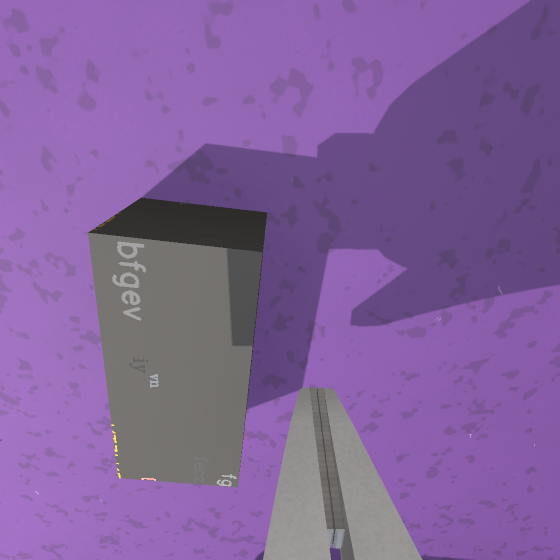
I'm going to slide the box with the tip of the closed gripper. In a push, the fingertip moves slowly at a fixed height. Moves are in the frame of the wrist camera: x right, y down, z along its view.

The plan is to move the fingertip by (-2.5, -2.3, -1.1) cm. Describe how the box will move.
It slides, and turns counterclockwise by about 25° (seen from above).

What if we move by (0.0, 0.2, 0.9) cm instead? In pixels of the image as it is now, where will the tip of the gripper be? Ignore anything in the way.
(312, 392)
